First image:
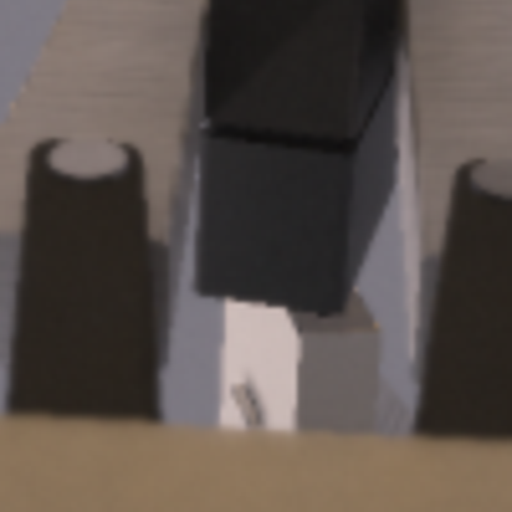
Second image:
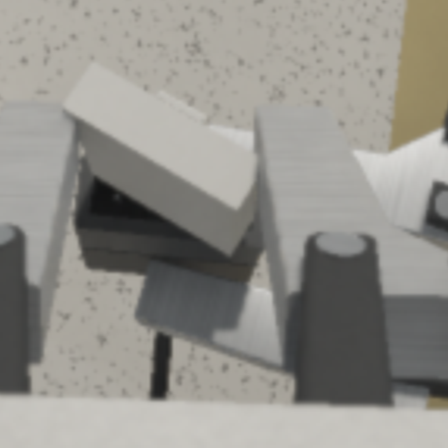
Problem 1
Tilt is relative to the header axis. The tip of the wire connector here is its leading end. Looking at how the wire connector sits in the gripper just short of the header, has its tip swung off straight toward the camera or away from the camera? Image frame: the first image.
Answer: Its tip has swung 3° toward the camera.
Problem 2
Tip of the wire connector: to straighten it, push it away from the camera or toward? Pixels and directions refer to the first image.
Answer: Away
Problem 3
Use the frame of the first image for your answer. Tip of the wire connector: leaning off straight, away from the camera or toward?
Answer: Toward
